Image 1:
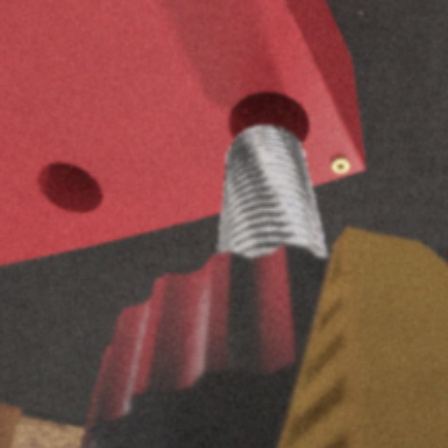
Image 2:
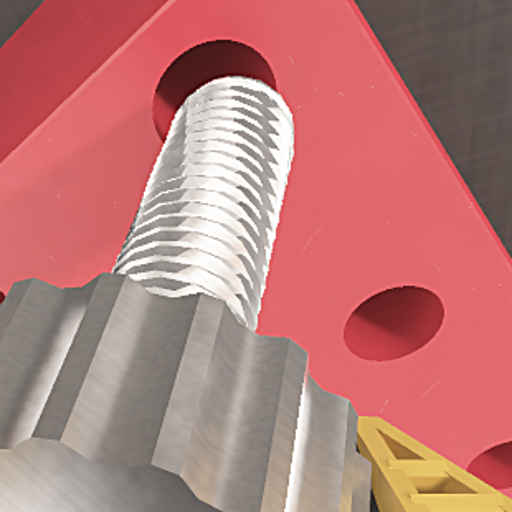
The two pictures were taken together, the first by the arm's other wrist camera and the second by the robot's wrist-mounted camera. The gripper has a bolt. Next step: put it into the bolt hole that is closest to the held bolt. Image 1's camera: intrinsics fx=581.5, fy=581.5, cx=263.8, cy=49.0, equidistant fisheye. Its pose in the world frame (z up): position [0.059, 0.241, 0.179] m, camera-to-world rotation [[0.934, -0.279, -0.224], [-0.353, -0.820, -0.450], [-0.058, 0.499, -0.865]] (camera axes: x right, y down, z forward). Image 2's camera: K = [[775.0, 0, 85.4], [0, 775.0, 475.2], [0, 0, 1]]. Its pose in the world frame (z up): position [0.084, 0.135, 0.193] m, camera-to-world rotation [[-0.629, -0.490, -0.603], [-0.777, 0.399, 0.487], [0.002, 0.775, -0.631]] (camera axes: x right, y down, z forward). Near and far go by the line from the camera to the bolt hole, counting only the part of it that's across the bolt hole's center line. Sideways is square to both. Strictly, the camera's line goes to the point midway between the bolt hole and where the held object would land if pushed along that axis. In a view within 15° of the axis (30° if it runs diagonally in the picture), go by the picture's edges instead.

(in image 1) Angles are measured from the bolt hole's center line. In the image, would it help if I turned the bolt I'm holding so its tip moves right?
Yes
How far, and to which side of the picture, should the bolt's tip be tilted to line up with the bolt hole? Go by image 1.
4° to the right
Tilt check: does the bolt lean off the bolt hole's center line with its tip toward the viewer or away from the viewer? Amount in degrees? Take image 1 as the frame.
Away, 15°
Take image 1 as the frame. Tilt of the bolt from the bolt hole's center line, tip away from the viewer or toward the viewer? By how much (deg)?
Away, 15°
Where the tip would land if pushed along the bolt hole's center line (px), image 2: (225, 102)
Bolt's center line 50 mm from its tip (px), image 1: (273, 288)
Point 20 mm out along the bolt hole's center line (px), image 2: (227, 166)
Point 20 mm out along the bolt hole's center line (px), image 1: (264, 177)
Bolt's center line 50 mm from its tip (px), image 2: (171, 333)
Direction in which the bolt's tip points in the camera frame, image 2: [0.27, -0.75, 0.61]
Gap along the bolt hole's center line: 11.4 mm
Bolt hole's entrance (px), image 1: (268, 125)
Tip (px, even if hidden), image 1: (265, 160)
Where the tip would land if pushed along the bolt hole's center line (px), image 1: (268, 131)
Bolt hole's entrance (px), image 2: (214, 105)
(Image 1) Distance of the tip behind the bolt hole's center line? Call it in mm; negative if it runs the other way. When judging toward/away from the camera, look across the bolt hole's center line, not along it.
1.9
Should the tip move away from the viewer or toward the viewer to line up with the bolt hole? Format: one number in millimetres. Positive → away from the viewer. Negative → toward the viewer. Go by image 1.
-1.9
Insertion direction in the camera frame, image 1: [0.06, -0.50, 0.86]
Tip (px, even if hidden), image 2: (233, 136)
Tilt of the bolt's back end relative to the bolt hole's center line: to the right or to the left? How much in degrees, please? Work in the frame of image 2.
Left, 15°
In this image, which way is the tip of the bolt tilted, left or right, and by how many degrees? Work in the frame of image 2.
Right, 15 degrees
